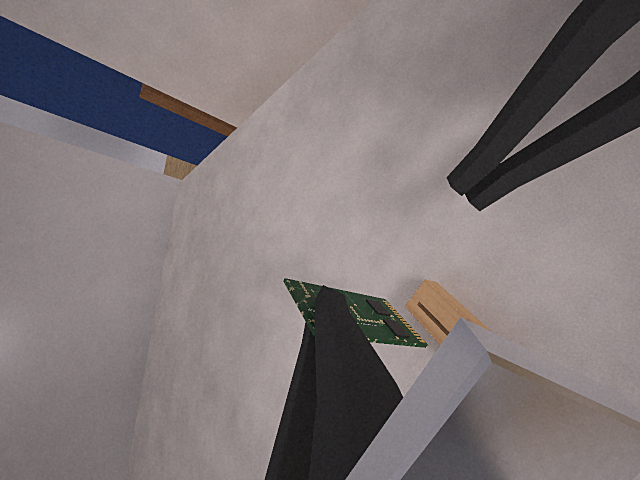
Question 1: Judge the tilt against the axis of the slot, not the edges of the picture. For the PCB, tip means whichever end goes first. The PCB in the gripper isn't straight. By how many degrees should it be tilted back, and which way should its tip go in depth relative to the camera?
5.1°, tip away from the camera
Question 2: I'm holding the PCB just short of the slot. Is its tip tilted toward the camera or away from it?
Toward the camera.
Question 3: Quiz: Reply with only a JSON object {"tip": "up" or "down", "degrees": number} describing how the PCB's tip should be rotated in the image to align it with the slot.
{"tip": "up", "degrees": 2.7}
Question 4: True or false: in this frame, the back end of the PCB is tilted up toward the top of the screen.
True
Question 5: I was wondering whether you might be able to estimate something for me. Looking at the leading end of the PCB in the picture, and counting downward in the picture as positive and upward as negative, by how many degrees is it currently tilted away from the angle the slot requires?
+2.7°
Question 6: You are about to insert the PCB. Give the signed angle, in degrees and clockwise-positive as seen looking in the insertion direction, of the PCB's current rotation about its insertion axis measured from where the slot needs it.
-4.3°
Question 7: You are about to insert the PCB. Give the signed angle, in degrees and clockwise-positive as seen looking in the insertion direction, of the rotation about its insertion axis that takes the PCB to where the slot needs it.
+4.3°
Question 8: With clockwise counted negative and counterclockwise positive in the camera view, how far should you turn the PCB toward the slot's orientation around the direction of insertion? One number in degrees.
-4.3°
